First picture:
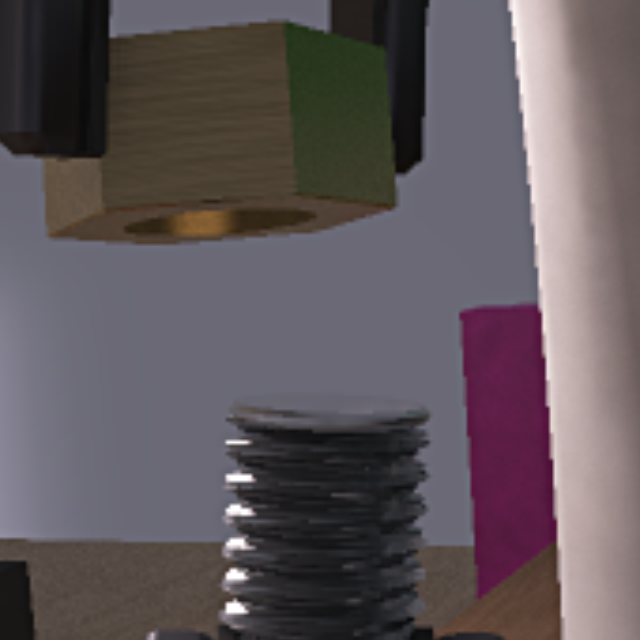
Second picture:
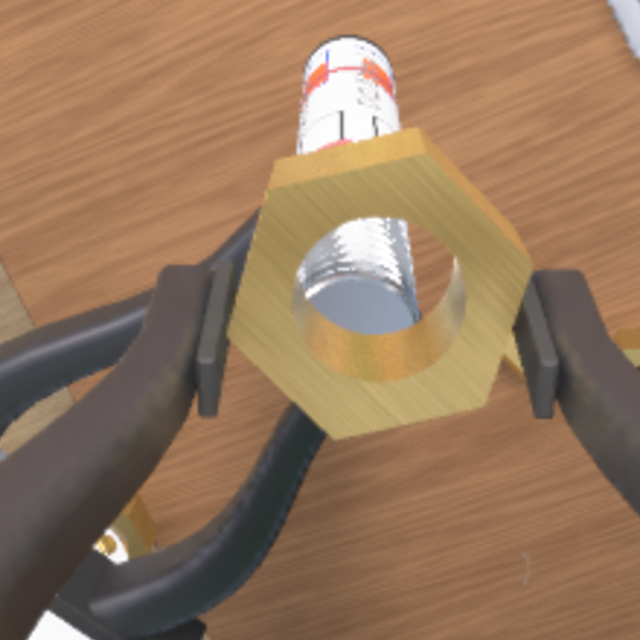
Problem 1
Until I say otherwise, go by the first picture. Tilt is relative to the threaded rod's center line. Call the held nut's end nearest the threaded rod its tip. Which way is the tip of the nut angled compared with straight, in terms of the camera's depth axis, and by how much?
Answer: Toward the camera, 6°

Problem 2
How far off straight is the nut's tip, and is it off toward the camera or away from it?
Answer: 6°, toward the camera

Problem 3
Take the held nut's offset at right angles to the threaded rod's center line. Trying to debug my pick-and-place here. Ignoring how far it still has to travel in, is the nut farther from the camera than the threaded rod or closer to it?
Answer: Farther

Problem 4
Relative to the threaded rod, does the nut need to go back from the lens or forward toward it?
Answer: Forward toward the lens, 16.6 mm.

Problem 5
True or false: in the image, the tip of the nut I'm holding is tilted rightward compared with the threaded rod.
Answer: True

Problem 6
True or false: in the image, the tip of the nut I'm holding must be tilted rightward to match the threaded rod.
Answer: False

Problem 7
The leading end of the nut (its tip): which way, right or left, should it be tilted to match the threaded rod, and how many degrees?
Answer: Left, 6°

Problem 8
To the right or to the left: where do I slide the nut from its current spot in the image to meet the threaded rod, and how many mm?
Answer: To the right, 11.3 mm
